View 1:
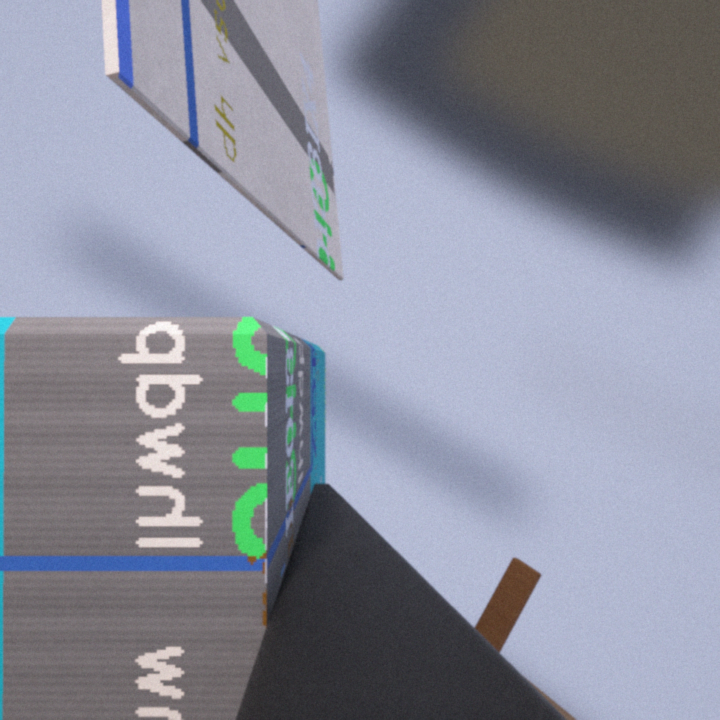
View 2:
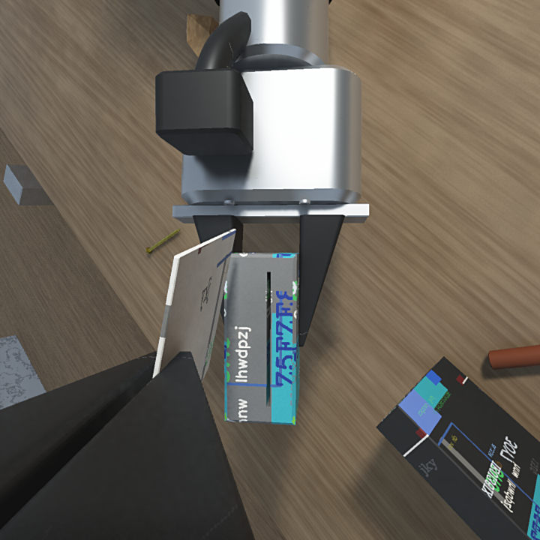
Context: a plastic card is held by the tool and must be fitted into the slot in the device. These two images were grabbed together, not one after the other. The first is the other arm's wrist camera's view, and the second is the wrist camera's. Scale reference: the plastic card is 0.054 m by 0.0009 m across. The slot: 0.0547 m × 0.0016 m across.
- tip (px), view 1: [278, 224]
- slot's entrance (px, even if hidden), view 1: [176, 337]
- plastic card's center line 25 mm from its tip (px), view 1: [260, 8]
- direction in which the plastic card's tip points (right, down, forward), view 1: [0.09, 0.99, -0.10]
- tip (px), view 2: [221, 299]
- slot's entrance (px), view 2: [268, 339]
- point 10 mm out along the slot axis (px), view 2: [265, 345]
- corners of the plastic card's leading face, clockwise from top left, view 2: [233, 232], [235, 233], [209, 363], [207, 362]
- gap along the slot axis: 11.2 mm
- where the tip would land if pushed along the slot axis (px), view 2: [227, 296]
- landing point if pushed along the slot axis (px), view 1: [278, 329]

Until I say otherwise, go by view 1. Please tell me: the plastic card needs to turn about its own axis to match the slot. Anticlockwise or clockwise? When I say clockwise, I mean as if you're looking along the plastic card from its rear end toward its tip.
anticlockwise

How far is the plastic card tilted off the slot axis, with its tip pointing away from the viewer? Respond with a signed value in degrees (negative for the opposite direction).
-7

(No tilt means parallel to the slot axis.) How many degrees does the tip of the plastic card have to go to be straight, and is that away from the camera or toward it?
7°, away from the camera

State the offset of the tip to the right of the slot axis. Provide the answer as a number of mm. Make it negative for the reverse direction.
11.9

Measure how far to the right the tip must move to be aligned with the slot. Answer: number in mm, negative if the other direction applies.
-11.9

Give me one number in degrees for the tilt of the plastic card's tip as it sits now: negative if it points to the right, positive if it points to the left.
-4°

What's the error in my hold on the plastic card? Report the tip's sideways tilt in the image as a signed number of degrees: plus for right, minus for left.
4°

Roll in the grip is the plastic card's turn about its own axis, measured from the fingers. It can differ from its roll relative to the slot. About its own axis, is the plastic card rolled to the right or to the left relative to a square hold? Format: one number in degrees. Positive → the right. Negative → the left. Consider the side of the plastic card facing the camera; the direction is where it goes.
-12

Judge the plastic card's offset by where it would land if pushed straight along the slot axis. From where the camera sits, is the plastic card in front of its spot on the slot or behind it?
in front

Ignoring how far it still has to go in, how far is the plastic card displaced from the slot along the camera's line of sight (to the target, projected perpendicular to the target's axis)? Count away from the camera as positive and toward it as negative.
-21.0 mm

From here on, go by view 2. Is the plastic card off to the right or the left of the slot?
It's off to the left.

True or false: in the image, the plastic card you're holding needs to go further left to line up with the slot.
False

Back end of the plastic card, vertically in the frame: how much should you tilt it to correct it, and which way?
5°, up
